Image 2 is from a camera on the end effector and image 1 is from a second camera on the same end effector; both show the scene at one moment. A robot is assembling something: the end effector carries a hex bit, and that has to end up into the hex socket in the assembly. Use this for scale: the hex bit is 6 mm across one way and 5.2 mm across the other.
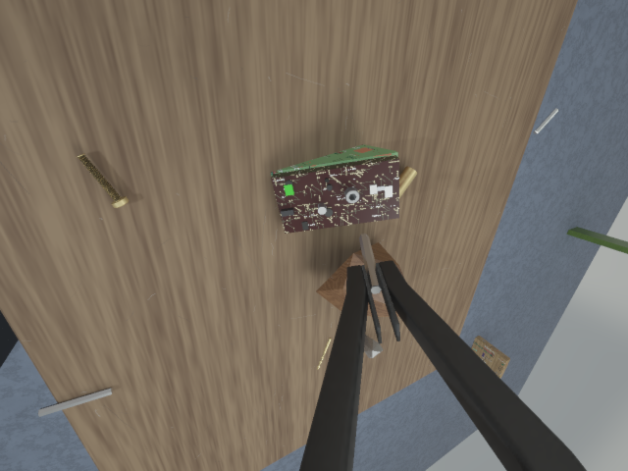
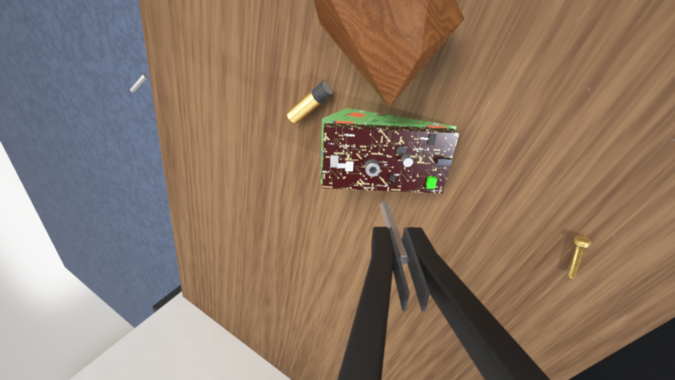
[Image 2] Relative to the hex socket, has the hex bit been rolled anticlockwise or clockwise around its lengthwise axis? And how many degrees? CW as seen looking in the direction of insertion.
Can't tell exactly from this view: probably between 13 degrees clockwise and 21 degrees anticlockwise. A closer look or another angle would help.
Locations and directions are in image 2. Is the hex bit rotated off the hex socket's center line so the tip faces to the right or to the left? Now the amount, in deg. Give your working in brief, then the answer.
Tip at (384, 205)
30 mm back along its center line: (395, 238)
If it were straight, that would be at (393, 238)
The difference has a component of 2.5 px to the right
At about 2.07 px/mm, that's 2.5 / 2.07 = 1.2 mm
Its rear end leans asin(1.2 / 30) = 2° that way, so its tip points to the left
=> Left, 2 degrees
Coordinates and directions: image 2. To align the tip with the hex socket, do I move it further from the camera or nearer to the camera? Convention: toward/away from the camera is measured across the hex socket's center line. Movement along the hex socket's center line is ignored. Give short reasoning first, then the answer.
Image 2: tip at (384, 205), hex socket at (373, 170)
Image 1: tip at (363, 237), hex socket at (352, 197)
Let g be the gap along the axis, d the offset away from image 2's camera, and s the offset to the right in image 2
s ≈ 1.2 mm
In image 2 it looks 21.3 mm out along the axis: 0.45 g + 0.9 d - 0.01 s = 21.3
In image 1 it looks 25.3 mm out along the axis: 0.41 g - 0.9 d + 0.14 s = 25.3
Solving: g = 54.0 mm, d = -3.3 mm
=> Further
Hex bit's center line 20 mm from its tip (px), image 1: (368, 256)
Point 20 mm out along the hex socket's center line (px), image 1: (356, 208)
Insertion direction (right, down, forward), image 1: [0.00, -0.50, 0.87]
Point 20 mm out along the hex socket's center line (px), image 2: (376, 182)
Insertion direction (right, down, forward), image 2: [0.00, -0.49, 0.87]
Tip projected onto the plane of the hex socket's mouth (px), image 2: (373, 166)
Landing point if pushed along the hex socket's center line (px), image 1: (352, 201)
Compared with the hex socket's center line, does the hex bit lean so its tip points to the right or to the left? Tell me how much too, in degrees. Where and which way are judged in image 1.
Right, 2 degrees
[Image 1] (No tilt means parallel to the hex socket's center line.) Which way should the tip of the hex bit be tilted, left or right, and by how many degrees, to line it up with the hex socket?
Left, 2 degrees
